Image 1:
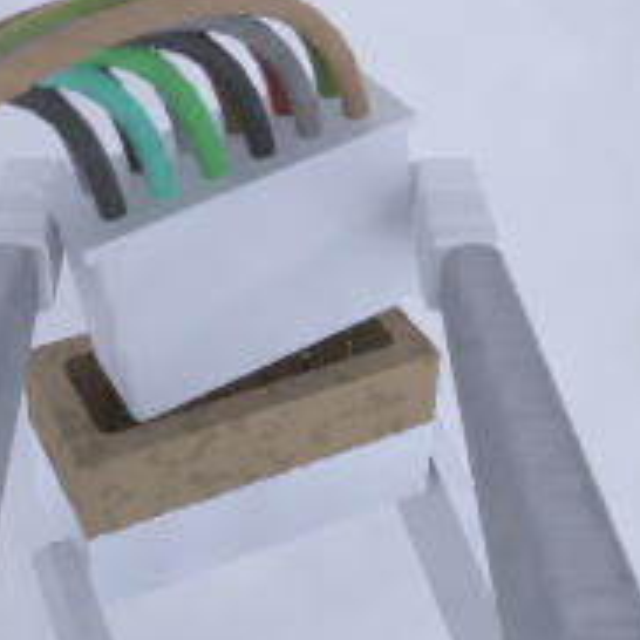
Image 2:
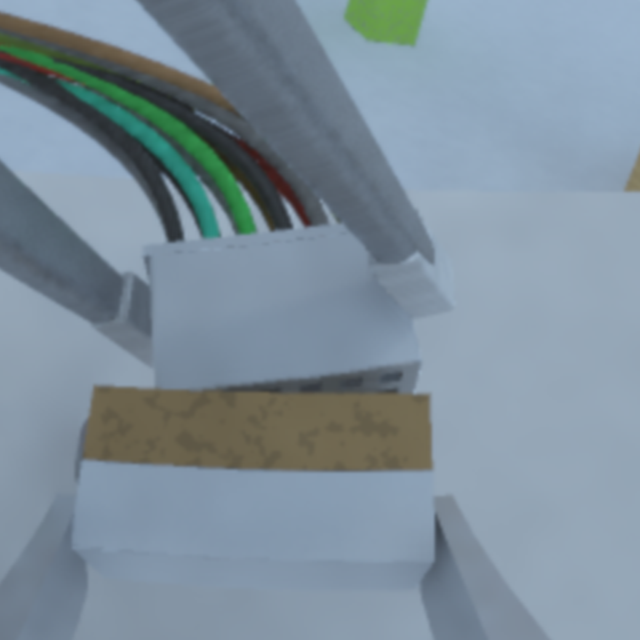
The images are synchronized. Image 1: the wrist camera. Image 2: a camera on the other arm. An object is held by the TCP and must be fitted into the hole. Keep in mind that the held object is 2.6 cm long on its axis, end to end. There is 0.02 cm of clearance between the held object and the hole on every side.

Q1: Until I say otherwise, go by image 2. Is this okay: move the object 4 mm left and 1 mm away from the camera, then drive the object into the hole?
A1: Not yet. Tilt the object's tail end 9° right and 2° toward the camera, pivoting on its leading end. Then make that move, and guide it straight in.
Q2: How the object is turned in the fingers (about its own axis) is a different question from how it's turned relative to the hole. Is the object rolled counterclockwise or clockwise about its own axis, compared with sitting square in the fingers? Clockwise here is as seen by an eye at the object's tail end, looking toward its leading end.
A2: Counterclockwise
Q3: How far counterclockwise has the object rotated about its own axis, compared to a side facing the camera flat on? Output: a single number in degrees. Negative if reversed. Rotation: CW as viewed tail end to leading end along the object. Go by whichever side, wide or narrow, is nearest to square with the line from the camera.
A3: 3
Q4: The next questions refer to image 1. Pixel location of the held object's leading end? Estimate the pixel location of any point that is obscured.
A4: [260, 323]
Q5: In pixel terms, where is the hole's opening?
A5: [230, 351]
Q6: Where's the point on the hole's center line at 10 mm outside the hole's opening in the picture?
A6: [230, 286]
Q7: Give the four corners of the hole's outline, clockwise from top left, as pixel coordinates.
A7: [59, 360], [341, 278], [399, 343], [101, 437]
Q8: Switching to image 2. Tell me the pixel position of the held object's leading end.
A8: [290, 399]
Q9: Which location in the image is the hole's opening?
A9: [263, 420]
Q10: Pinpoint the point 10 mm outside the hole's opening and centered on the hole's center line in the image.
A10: [266, 360]
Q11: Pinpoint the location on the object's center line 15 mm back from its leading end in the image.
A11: [278, 314]
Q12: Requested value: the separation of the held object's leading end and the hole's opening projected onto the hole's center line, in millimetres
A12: 3
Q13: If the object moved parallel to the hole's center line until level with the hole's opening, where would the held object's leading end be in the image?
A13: [289, 419]
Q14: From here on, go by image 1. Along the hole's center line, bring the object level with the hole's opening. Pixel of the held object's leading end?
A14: [260, 344]
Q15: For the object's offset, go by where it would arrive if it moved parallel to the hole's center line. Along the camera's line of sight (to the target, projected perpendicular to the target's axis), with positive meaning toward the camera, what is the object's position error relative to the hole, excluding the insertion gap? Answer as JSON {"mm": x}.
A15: {"mm": -1}
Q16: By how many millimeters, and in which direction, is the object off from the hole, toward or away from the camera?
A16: 1 mm away from the camera
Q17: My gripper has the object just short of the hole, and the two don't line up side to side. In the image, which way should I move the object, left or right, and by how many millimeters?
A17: Left, 4 mm
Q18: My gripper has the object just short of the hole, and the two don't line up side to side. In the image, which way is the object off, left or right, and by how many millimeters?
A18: Right, 4 mm
